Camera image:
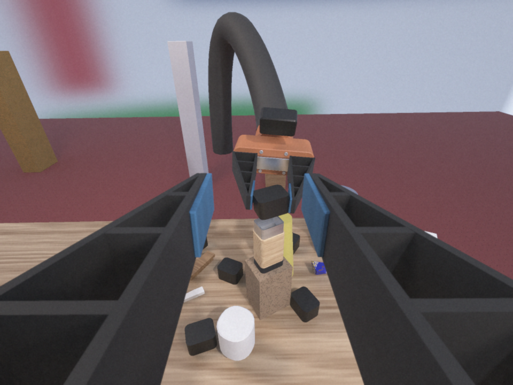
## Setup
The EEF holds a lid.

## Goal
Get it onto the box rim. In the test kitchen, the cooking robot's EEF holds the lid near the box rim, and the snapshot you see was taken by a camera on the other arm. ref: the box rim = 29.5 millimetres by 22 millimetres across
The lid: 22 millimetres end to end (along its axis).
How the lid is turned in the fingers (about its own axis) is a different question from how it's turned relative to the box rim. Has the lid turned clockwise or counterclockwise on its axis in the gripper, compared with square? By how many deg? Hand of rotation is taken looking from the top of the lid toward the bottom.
24° counterclockwise
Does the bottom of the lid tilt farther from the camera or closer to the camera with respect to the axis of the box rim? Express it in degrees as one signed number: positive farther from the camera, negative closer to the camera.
+2
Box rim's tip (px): (268, 221)
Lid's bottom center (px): (271, 210)
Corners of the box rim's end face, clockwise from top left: (252, 220), (274, 212), (285, 222), (262, 231)
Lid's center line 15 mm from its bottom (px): (270, 198)
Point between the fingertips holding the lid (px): (270, 204)
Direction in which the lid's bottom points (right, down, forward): [0.08, 0.85, 0.53]
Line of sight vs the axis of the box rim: 52°
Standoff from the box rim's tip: 17 mm
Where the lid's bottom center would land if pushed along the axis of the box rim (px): (270, 222)
